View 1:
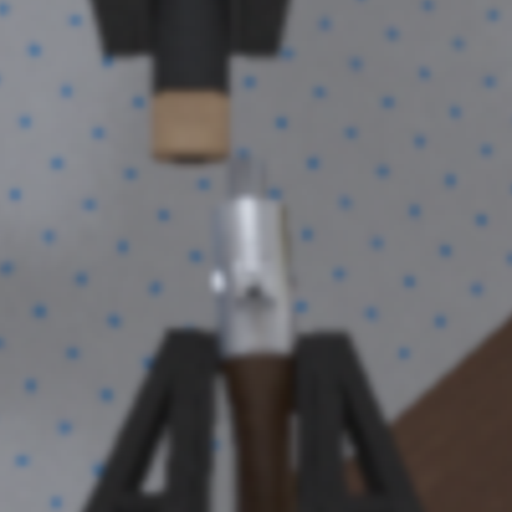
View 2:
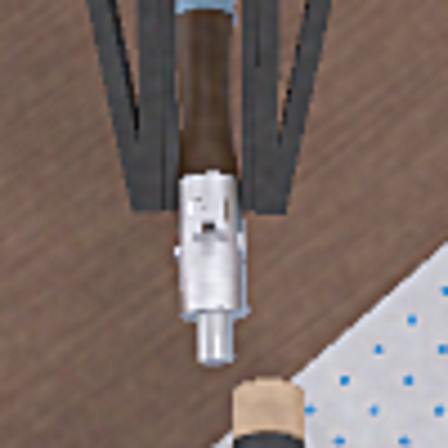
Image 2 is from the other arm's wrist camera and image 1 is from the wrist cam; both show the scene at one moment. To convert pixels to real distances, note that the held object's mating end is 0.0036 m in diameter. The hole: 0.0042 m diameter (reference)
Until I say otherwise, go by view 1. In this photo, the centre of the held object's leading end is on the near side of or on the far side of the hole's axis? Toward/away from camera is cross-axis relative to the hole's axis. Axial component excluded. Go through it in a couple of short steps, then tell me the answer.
View 1: tip at [246, 163], hole at [190, 159]
View 2: tip at [216, 361], hole at [268, 390]
Let g be the gap along the axis, d the offset away from view 1's camera, and s the offset to the right in view 1
s ≈ 5.3 mm
In view 1 it looks 0.3 mm out along the axis: 0.98 g + 0.18 d = 0.3
In view 2 it looks 3.0 mm out along the axis: 0.93 g - 0.36 d - 0.01 s = 3.0
Solving: g = 1.3 mm, d = -5.2 mm
Answer: Near side

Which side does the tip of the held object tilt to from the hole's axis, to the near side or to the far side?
Far side

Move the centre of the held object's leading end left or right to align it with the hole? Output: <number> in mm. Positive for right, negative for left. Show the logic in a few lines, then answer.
Tip at [246, 163], hole at [190, 159]
Gap along the axis ≈ 1.3 mm
Pushed straight in, it lands at [246, 149]
Its miss has a component of 55.7 px right
Scale that way ≈ 10.51 px/mm
Offset = 55.7 / 10.51 = 5.3 mm
Answer: -5.3
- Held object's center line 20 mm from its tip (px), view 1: [258, 368]
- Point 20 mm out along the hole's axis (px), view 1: [189, 365]
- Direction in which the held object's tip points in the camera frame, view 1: [-0.06, -0.85, 0.53]
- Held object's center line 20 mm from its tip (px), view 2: [208, 177]
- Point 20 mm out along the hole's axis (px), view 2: [268, 223]
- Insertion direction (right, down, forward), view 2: [0.00, 0.84, -0.54]
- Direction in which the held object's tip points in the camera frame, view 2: [0.05, 0.94, -0.35]
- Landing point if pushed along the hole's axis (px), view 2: [216, 372]

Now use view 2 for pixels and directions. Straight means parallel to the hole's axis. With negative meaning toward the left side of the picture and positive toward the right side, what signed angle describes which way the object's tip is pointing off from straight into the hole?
+3°

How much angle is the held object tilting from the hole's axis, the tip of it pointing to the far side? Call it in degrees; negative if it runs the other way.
12

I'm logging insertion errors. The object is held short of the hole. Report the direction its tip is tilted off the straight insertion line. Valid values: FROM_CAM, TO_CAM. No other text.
FROM_CAM
